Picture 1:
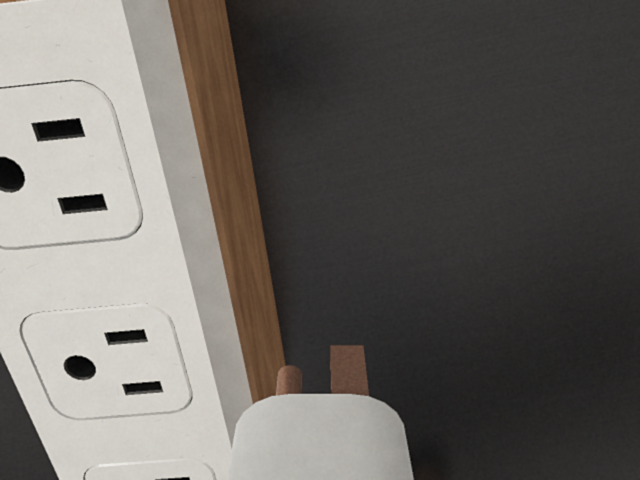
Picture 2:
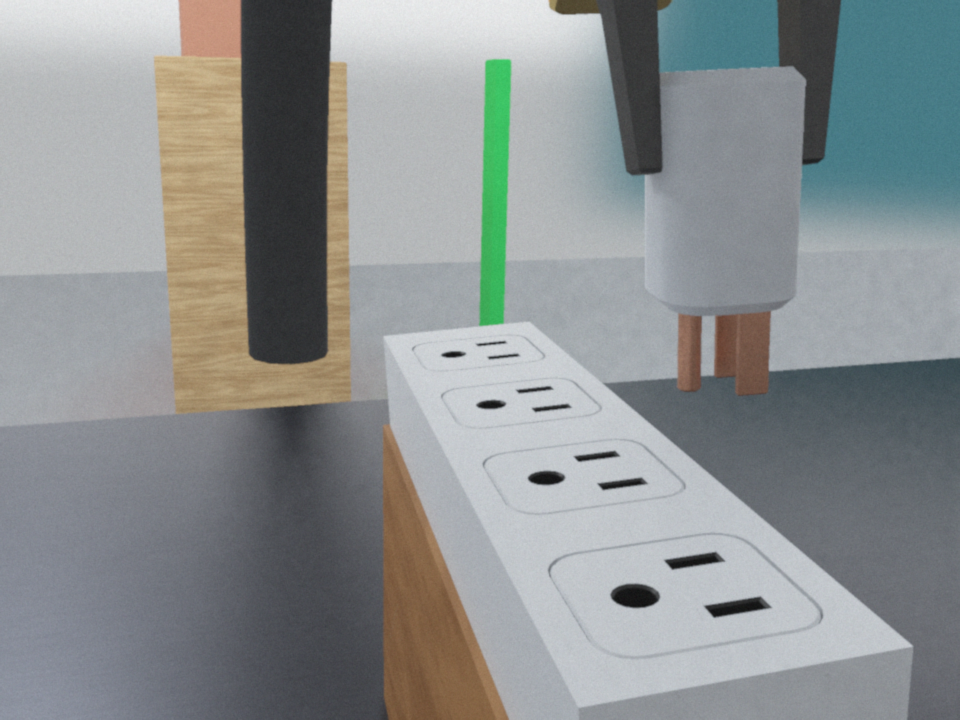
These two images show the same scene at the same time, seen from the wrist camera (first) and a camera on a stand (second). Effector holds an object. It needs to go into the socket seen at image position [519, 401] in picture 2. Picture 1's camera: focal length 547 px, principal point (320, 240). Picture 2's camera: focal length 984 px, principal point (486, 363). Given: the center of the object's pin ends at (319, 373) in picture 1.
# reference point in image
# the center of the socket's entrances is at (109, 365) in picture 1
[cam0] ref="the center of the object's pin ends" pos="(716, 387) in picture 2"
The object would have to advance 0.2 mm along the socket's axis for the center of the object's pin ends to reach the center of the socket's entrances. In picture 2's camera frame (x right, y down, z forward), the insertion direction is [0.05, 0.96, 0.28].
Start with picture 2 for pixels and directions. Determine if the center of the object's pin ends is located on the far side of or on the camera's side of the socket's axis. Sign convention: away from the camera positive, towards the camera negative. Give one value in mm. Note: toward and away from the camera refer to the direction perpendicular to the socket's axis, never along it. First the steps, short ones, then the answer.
Picture 2: tip at (716, 387), socket at (519, 401)
Picture 1: tip at (319, 373), socket at (109, 365)
Let g be the gap along the axis, d the offset away from picture 2's camera, and s the offset to the right in picture 2
s ≈ 40.5 mm
In picture 2 it looks 1.4 mm out along the axis: 0.95 g + 0.31 d - 0.03 s = 1.4
In picture 1 it looks -13.8 mm out along the axis: 0.7 g - 0.69 d - 0.2 s = -13.8
Solving: g = 0.0 mm, d = 8.3 mm
So: +8.3
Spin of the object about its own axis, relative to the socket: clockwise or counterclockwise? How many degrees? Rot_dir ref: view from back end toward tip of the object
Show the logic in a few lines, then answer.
Across its tip, its midline runs from (678, 390) to (754, 384)
Matched to the socket, that would run from (679, 391) to (752, 382)
So it's rolled about 6° clockwise
So: clockwise, 6°
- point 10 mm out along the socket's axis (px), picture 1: (89, 402)
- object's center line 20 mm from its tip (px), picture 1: (319, 454)
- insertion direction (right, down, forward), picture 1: [0.00, -0.45, 0.89]
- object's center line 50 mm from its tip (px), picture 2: (721, 142)
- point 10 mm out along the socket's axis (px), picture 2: (517, 354)
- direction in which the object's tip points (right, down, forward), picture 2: [0.05, 0.96, 0.28]
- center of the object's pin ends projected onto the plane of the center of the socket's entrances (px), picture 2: (716, 387)
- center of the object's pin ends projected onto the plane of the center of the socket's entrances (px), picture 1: (319, 372)
